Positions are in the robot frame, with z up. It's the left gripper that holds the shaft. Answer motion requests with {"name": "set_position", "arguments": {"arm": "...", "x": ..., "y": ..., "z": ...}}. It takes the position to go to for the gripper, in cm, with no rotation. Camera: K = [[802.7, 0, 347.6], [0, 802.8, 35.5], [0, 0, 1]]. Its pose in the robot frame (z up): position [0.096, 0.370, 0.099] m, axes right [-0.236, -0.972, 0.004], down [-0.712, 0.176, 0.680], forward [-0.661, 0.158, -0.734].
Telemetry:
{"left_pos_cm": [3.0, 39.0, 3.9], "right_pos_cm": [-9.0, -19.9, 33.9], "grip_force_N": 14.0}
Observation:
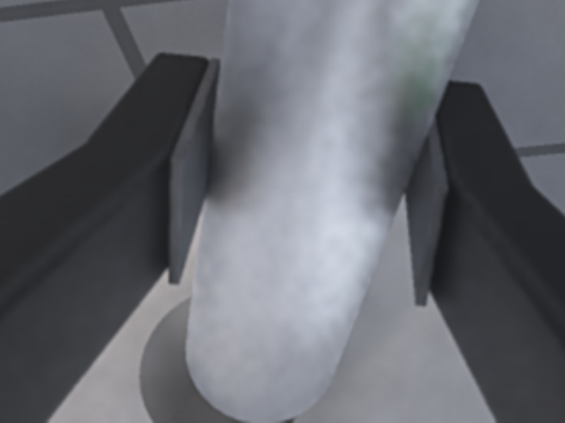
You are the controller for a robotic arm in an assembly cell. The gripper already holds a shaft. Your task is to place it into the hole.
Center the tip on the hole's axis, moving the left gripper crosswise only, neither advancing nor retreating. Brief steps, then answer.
Now at [3.0, 39.0, 3.9]
Move by [0.2, 0.5, 0.0]
x: 3.0 + 0.2 = 3.2
y: 39.0 + 0.5 = 39.5
z: 3.9 + 0.0 = 3.9
So: {"name": "set_position", "arguments": {"arm": "left", "x": 3.2, "y": 39.5, "z": 3.9}}

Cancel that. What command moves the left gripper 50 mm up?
{"name": "set_position", "arguments": {"arm": "left", "x": 3.0, "y": 39.0, "z": 8.9}}
